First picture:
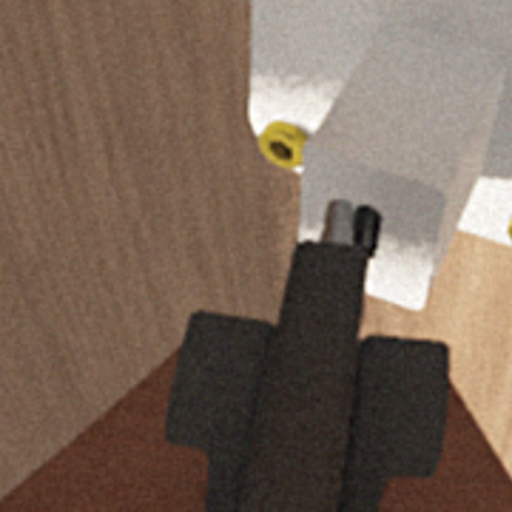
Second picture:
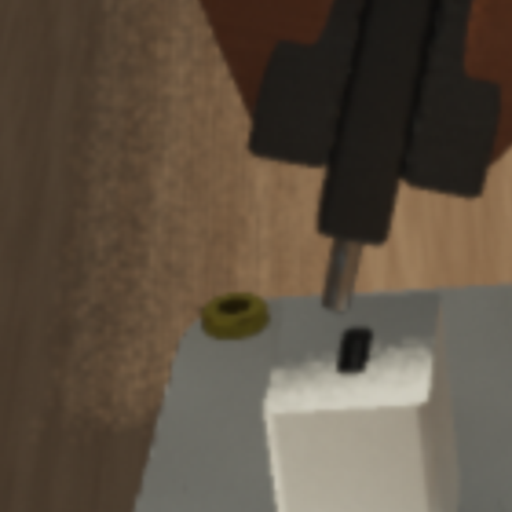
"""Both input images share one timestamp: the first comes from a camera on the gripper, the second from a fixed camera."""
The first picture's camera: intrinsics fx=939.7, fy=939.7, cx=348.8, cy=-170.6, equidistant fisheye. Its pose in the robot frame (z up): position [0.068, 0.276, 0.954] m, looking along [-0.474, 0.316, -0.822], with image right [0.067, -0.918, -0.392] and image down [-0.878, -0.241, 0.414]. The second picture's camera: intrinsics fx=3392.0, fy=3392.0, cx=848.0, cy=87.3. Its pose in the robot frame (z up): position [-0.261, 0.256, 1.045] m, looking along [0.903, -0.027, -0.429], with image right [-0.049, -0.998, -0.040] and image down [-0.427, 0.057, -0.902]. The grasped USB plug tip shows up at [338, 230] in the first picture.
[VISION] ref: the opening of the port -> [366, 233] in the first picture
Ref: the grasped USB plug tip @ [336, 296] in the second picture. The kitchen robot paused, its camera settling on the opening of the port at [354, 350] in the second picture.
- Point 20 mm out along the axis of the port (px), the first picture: [271, 400]
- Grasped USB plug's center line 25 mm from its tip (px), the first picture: [299, 459]
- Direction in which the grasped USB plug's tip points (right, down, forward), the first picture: [0.10, -0.32, 0.94]
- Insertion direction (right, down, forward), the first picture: [0.39, -0.41, 0.82]
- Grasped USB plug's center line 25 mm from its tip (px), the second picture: [394, 24]
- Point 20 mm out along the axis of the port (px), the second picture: [330, 142]
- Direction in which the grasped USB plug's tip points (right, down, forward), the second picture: [-0.24, 0.94, 0.25]
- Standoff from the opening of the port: 3 mm
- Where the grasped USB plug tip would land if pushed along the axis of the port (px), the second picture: [340, 331]
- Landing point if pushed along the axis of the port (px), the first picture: [353, 204]
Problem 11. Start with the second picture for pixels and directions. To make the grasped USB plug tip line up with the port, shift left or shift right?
Right
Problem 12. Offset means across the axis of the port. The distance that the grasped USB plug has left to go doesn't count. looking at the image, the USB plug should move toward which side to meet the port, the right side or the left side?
the right side
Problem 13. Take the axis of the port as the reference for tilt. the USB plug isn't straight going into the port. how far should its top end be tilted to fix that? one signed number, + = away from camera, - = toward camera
-7.2°
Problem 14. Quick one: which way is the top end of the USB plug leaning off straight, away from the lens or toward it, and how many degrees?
Away from the lens, 7.2°
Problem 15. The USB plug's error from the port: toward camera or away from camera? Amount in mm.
Away from camera, 4 mm.
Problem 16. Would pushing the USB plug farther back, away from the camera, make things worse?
Yes
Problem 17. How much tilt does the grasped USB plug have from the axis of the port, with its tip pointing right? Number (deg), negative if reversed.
-17.6
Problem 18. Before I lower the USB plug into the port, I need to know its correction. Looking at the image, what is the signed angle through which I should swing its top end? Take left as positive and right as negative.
17.6°
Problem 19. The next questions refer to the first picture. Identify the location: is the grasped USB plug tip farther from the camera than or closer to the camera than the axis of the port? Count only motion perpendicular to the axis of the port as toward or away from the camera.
Closer
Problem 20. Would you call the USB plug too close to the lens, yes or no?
Yes
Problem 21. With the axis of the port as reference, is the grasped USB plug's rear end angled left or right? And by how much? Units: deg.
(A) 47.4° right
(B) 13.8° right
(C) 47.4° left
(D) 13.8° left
B
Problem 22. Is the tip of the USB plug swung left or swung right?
It's swung left.
